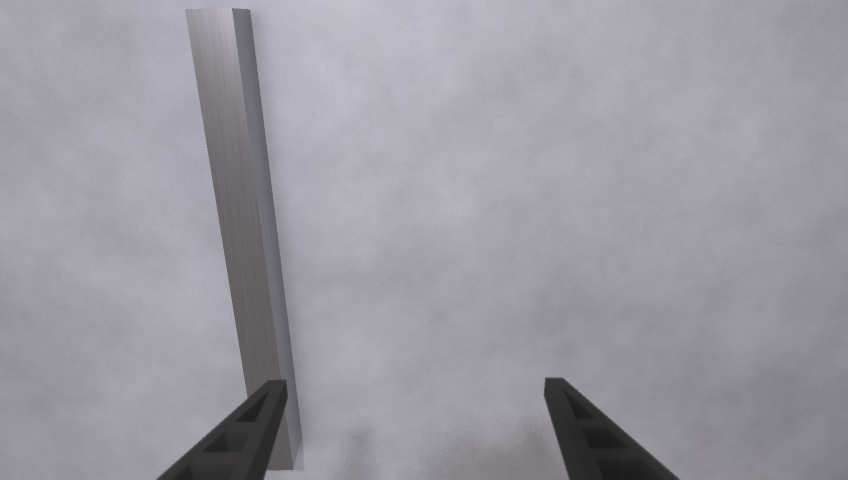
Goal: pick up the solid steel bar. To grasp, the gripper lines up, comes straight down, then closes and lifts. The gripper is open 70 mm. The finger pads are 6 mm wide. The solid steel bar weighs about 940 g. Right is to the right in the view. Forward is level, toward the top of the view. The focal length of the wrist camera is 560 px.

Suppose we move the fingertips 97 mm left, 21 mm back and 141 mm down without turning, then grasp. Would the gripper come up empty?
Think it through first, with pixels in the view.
Open fingertips: (161, 258) and (297, 257)
Their height above the table: 4 mm
Way in: clear.
The fingers overlap it by 23 mm from their tips.
Width at the pads: 18 mm
Once gripped, the pads press on it head-on.
Weight: about 940 g
Center of mass: (255, 265), 1 mm horizontally from the middle of where it's gripped
The pads can hold that.
Answer: No
